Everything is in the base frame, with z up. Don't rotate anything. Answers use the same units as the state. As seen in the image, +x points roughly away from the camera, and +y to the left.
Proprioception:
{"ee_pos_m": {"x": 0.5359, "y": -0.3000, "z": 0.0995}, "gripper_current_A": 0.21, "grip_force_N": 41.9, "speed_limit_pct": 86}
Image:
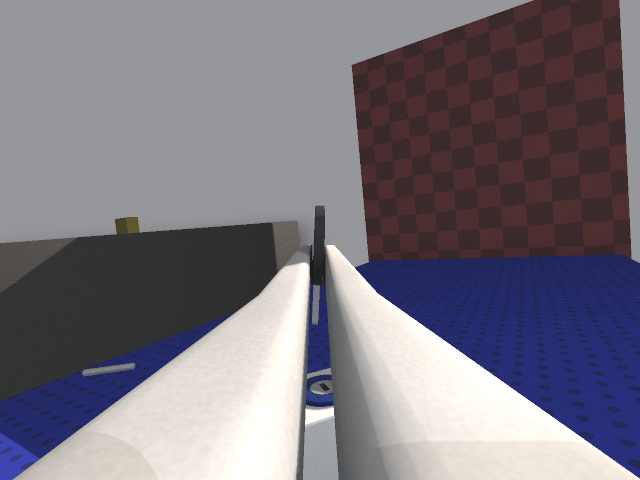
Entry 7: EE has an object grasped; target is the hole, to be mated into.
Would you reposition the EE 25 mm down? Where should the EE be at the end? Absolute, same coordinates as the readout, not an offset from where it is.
{"x": 0.5359, "y": -0.3000, "z": 0.0745}

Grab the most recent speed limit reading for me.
86%
